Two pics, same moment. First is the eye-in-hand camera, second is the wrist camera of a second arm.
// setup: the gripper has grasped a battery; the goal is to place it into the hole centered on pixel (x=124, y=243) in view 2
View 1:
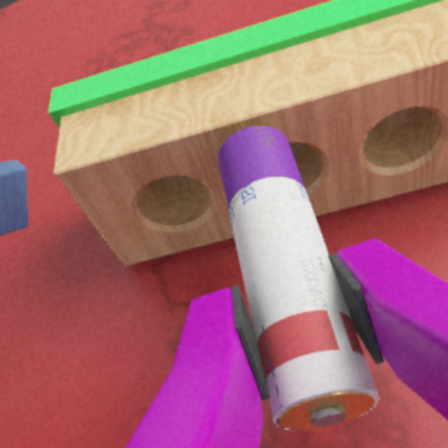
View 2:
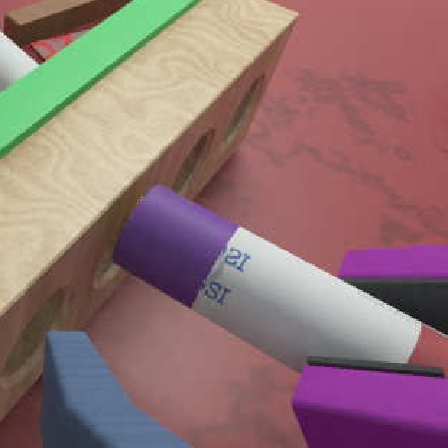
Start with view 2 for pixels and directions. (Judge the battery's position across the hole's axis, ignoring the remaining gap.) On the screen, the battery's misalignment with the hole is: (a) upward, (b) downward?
(a) upward
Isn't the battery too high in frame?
Yes
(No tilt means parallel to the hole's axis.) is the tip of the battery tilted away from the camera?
no
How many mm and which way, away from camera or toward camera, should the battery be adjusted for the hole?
15.2 mm away from the camera.
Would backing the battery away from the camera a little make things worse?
No
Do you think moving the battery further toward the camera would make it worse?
Yes
